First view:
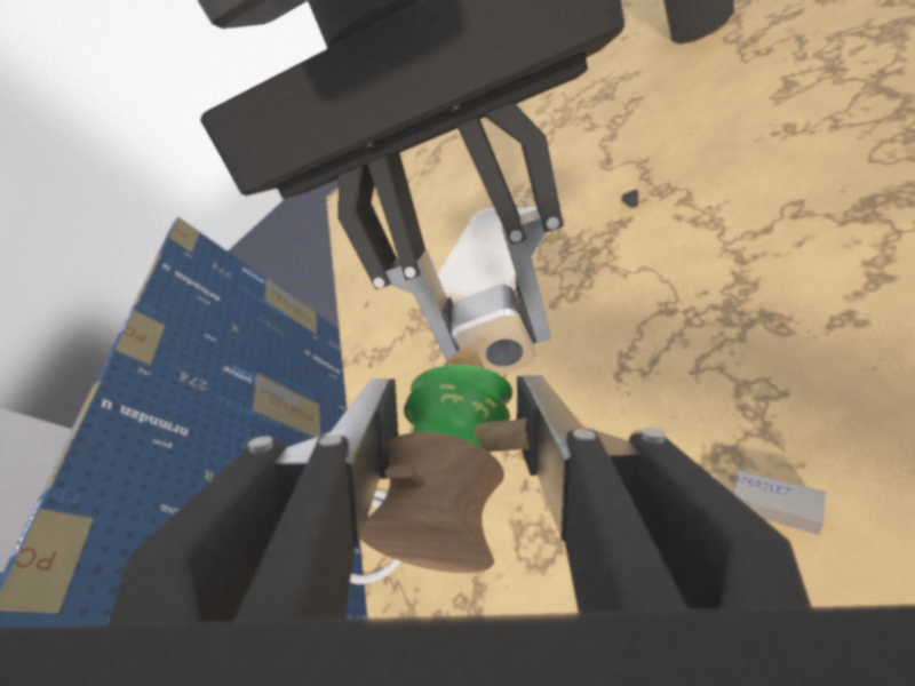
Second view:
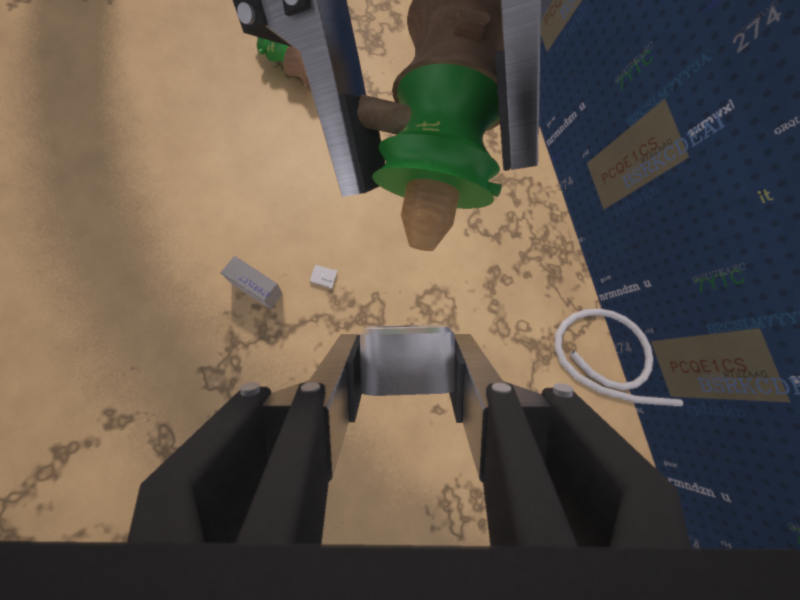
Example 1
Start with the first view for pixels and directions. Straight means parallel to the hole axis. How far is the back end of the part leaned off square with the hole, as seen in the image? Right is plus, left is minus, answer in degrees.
-12°
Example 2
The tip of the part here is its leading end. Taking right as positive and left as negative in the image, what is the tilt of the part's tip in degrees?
12°
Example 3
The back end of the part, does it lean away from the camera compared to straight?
Yes
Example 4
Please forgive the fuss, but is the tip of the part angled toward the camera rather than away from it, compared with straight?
Yes
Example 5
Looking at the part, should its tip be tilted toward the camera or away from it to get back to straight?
away
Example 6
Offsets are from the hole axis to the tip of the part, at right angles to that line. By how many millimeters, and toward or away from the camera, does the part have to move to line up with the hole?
24.7 mm away from the camera.
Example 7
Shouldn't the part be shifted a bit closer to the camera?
No
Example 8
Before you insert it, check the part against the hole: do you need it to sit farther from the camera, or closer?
Farther
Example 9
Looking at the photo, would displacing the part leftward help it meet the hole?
No
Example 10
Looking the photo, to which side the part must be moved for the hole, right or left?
Right
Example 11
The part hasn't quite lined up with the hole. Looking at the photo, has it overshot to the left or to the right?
It has overshot to the left.
